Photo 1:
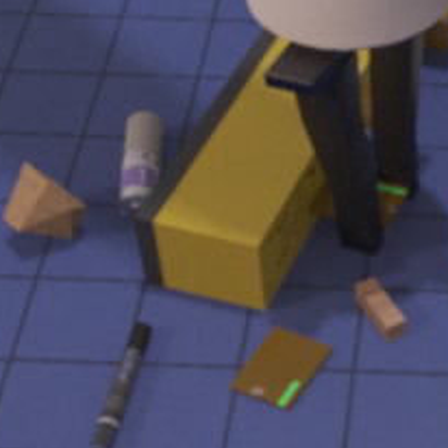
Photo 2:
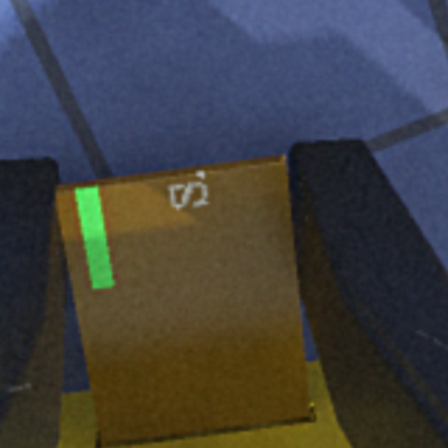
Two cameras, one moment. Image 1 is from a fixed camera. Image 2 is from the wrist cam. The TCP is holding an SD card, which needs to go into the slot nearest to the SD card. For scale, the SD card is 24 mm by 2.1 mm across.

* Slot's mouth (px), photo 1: (320, 191)
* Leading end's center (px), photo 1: (321, 191)
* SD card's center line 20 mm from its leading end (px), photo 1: (369, 202)
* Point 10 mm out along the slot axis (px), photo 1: (344, 197)
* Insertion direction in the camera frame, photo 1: [-0.96, -0.22, 0.19]
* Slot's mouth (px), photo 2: (205, 426)
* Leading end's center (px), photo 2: (205, 425)
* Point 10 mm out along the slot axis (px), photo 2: (195, 353)
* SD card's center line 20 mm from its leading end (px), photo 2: (183, 274)
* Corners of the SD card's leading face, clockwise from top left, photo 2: (101, 433), (307, 406), (310, 417), (101, 445)
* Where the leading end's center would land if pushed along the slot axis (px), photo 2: (205, 427)
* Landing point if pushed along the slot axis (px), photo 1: (320, 191)
